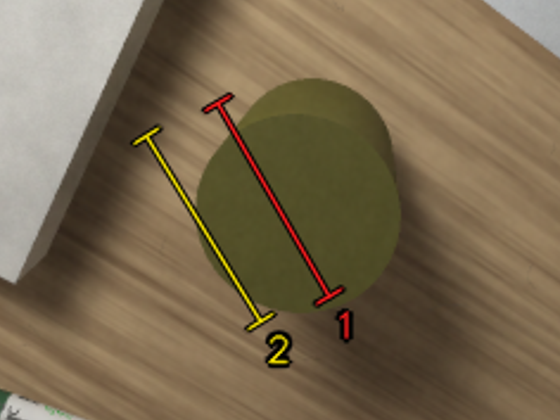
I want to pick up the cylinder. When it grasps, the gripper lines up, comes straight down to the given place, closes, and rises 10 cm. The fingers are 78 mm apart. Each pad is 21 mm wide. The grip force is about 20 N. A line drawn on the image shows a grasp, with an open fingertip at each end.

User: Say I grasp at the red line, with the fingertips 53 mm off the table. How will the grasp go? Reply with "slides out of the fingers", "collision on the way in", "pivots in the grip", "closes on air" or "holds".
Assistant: holds
